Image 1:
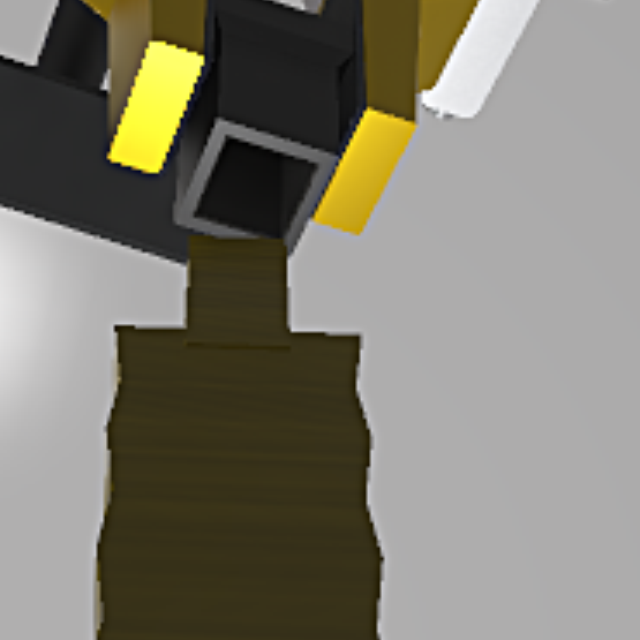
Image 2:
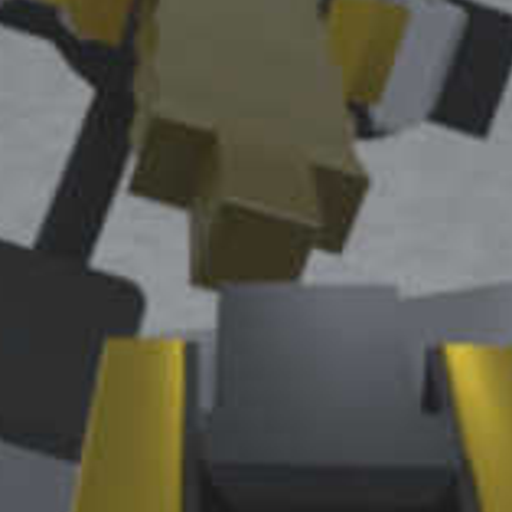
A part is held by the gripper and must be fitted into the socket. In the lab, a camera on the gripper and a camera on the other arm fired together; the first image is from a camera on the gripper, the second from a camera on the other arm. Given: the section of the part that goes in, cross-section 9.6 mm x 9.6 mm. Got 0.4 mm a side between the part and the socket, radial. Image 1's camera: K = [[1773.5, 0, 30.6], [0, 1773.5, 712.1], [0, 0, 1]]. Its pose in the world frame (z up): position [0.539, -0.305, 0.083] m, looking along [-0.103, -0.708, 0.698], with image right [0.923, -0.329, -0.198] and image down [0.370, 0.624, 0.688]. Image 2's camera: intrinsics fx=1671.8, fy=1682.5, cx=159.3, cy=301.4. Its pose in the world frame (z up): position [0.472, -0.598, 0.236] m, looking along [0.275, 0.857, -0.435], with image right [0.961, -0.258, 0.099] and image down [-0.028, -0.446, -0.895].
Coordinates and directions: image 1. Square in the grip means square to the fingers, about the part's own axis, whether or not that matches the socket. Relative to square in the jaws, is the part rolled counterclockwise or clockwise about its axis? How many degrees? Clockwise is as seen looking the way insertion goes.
0°
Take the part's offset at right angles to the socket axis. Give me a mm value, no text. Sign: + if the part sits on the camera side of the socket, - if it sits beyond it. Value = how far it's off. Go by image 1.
3
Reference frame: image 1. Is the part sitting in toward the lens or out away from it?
in
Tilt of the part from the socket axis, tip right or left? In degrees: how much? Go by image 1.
1° left
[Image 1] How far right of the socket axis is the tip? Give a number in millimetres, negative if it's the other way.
-2
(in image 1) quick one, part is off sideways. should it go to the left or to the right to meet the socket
to the right
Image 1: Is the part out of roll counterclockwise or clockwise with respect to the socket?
counterclockwise
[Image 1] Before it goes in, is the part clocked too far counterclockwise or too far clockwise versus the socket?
counterclockwise
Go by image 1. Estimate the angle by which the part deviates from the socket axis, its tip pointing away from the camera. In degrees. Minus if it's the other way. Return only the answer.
5
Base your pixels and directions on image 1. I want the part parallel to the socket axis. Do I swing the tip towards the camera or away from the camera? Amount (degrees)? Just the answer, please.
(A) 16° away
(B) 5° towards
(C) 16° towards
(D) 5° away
B
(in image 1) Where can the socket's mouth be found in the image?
(255, 190)
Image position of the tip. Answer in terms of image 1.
(234, 276)
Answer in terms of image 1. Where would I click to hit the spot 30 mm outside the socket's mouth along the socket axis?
(251, 367)
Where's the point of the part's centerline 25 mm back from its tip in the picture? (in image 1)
(234, 423)
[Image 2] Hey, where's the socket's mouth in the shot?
(302, 357)
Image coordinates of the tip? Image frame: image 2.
(255, 257)
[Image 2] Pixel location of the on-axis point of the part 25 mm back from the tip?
(244, 154)
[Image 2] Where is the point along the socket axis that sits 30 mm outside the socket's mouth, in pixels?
(285, 181)
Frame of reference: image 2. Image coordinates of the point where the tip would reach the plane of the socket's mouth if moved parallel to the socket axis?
(263, 383)
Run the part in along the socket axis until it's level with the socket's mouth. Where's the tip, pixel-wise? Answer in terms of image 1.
(237, 163)
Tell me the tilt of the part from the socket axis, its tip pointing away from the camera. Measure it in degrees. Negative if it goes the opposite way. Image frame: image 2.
-5
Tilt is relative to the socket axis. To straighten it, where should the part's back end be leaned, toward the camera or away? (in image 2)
It should be leaned toward the camera.
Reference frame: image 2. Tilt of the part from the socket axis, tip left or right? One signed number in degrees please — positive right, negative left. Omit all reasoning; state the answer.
1
